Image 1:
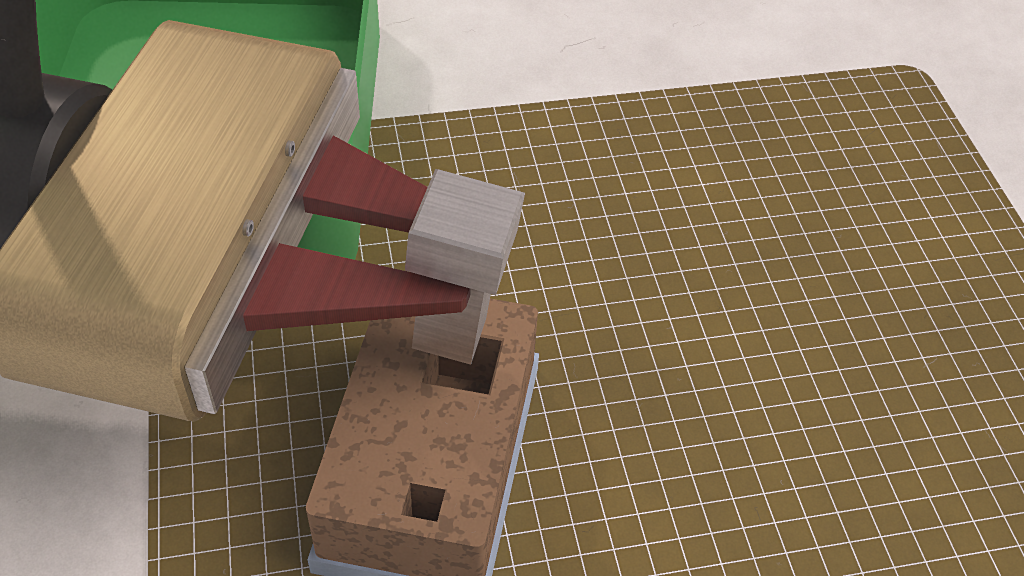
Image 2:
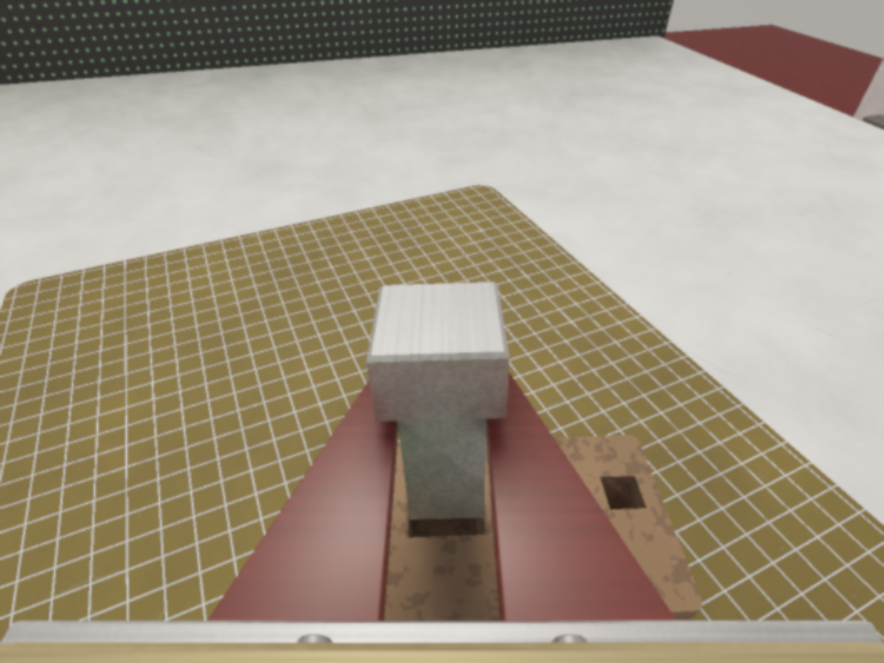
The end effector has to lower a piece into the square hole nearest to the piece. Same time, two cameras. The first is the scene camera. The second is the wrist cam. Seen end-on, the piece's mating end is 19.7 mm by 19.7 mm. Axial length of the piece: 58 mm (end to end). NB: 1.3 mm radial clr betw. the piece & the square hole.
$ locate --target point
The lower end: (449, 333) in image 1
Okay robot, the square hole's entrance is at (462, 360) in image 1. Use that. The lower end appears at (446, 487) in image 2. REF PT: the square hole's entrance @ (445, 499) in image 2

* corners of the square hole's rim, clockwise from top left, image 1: (437, 328), (501, 339), (488, 393), (421, 381)
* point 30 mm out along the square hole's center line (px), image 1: (462, 304)
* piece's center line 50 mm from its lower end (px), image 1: (465, 229)
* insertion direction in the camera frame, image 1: [-0.04, 0.64, 0.77]
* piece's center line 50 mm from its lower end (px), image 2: (439, 345)
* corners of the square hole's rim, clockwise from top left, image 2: (408, 469), (478, 466), (485, 533), (407, 536)
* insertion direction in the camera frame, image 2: [0.00, 0.75, 0.67]
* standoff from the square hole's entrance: 13.8 mm
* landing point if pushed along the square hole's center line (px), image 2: (446, 512)
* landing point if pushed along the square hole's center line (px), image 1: (449, 358)
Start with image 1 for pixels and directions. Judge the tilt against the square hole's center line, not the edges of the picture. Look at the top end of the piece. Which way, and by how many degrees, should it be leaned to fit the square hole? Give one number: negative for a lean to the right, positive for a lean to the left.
+6°
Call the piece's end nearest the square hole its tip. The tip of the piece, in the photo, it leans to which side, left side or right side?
left
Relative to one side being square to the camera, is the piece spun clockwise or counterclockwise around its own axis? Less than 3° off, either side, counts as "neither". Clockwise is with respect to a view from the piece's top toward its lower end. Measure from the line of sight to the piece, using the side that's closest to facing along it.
clockwise
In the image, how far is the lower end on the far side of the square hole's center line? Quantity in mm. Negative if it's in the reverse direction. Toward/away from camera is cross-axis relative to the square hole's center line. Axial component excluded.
0.8
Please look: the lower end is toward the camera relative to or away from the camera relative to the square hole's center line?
away
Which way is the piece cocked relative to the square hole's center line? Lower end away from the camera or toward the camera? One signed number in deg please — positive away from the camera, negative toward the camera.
-1
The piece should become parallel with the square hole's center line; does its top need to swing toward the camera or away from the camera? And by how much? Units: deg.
toward, 1°
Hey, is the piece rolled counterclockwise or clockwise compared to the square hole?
clockwise
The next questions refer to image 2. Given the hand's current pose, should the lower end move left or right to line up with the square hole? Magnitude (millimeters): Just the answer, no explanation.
left, 0.5 mm
